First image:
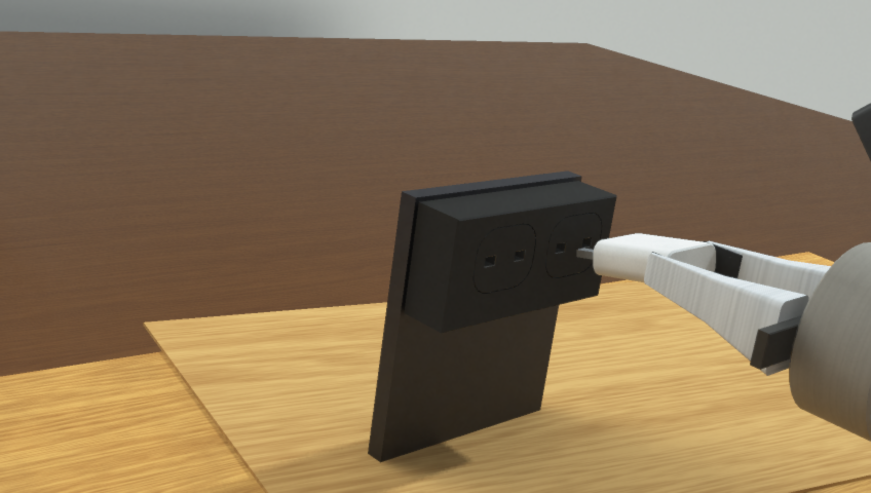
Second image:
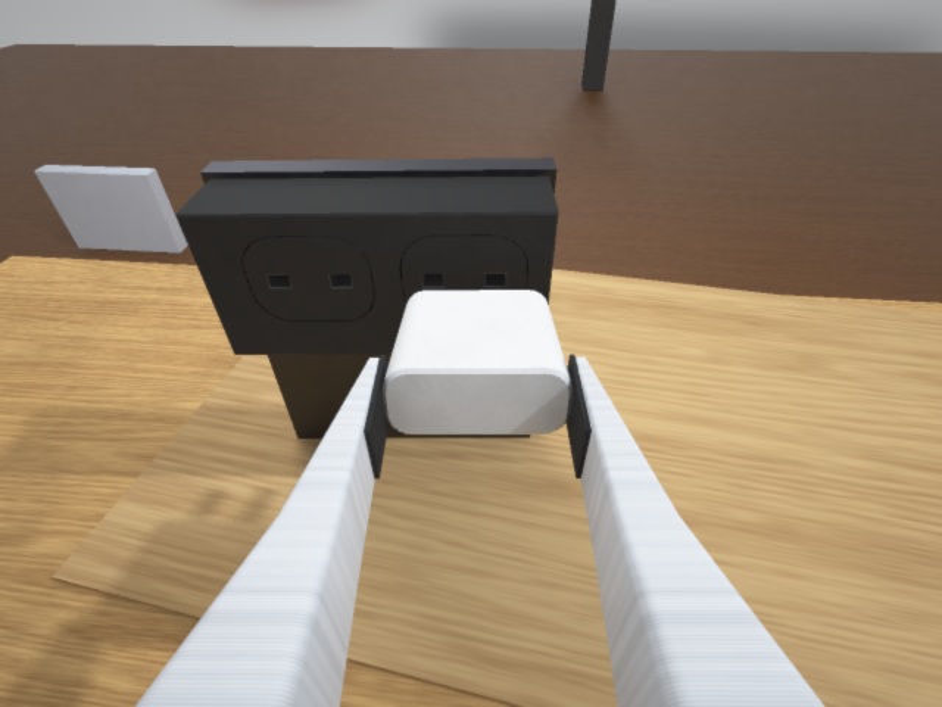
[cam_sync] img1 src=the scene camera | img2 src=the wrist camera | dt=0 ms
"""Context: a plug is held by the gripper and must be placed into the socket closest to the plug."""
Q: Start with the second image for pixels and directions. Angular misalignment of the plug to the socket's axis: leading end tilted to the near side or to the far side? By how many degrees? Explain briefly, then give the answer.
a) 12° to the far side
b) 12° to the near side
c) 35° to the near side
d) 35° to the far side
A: If it were straight, the plug would be seen about 35° from end-on
It's seen about 23° from end-on
Its rear end leans 35 - 23 = 12° to the near side, so its leading end points to the far side
=> a
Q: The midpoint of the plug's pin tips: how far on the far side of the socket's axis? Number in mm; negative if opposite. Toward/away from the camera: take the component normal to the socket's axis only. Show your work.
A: The second image: leading end at (477, 296), socket at (464, 280)
The first image: leading end at (593, 249), socket at (574, 245)
Let g be the gap along the axis, d the offset away from the second image's camera, and s the offset to the right in the second image
s ≈ 4.5 mm
In the second image it looks 5.0 mm out along the axis: 0.54 g + 0.84 d - 0.02 s = 5.0
In the first image it looks 10.2 mm out along the axis: 0.81 g + 0.2 d + 0.55 s = 10.2
Solving: g = 9.6 mm, d = -0.1 mm
=> -0.1
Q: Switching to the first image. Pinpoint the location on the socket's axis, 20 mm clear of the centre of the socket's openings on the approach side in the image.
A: (602, 257)
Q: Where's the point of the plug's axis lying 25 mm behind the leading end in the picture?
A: (630, 255)
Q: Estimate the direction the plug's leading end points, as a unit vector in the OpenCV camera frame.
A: [-0.68, -0.11, 0.72]
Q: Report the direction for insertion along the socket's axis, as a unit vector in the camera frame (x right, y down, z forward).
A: [-0.67, -0.31, 0.67]
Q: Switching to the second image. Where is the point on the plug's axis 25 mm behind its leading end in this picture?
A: (477, 328)
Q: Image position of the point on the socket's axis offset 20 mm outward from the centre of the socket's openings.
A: (463, 314)
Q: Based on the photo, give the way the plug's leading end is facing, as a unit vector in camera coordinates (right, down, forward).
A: [0.01, -0.49, 0.87]
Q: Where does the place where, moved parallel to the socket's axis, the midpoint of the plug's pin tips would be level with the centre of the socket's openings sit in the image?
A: (477, 280)
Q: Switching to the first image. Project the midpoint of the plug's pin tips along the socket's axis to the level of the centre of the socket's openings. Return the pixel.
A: (579, 244)
